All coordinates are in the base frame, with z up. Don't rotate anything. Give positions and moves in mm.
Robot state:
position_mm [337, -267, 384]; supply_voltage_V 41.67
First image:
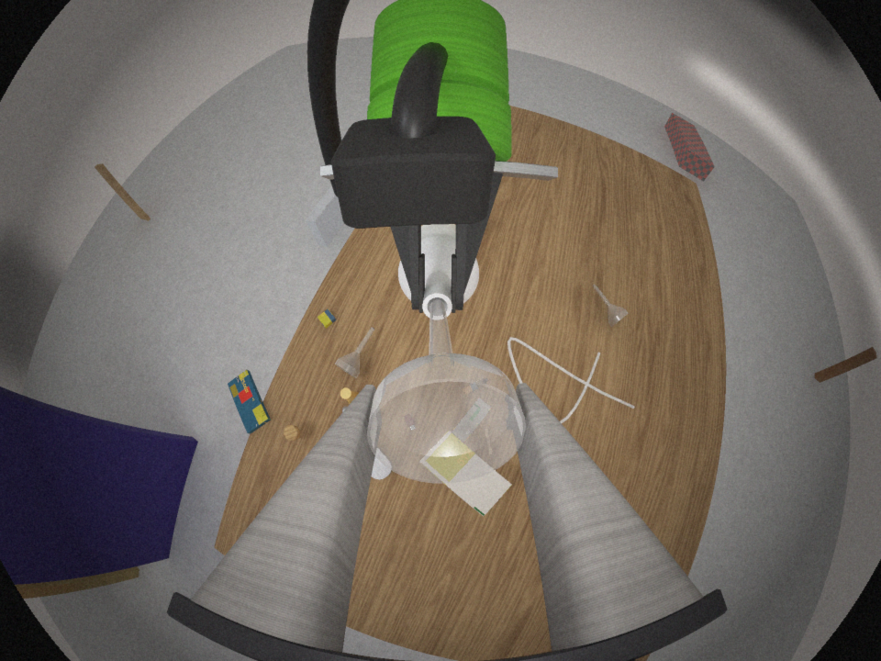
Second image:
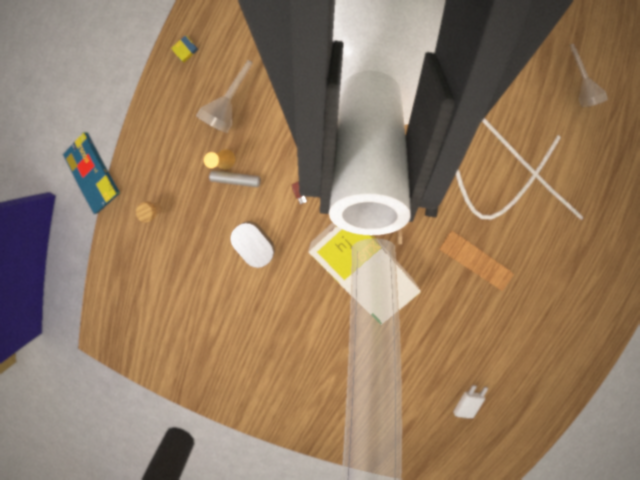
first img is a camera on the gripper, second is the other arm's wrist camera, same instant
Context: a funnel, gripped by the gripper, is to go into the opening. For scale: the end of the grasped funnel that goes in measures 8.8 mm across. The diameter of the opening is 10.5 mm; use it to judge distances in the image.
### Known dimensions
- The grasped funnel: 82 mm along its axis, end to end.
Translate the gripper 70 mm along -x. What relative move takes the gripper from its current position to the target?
[-70, 0, 0]
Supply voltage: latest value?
41.67 V
